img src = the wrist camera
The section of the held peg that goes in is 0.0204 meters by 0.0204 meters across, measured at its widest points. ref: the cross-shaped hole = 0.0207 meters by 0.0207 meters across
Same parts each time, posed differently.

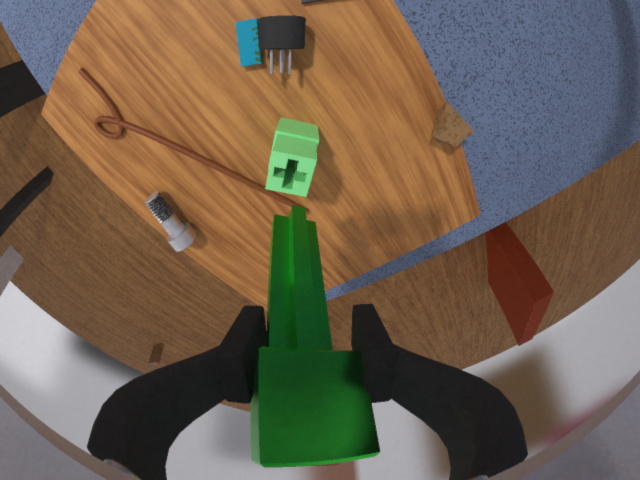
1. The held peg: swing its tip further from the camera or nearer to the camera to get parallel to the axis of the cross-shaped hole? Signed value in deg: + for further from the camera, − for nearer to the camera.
0
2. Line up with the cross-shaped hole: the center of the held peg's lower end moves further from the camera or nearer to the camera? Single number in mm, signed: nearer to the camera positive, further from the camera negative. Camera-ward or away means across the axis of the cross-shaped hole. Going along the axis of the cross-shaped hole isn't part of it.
3
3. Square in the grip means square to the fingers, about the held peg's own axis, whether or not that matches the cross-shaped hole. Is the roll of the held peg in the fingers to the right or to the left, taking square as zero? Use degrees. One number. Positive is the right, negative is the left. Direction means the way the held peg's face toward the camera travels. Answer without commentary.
18
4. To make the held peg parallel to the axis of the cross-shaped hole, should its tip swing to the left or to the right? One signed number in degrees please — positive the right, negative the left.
3
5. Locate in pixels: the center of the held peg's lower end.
[293, 222]

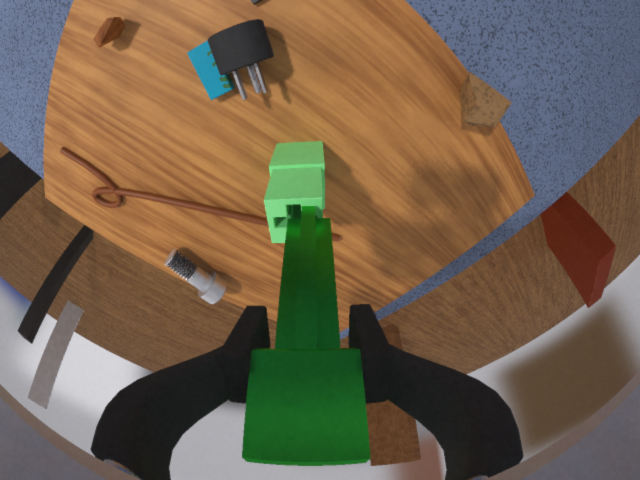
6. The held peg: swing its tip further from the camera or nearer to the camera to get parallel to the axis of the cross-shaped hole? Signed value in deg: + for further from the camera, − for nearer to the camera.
0
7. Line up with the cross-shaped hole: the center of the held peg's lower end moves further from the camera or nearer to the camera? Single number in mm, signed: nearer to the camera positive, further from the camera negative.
-1
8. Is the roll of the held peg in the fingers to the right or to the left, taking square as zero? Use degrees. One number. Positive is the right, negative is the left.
0
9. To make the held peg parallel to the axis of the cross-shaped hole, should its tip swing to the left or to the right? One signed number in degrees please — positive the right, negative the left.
0
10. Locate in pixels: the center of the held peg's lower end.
[309, 223]
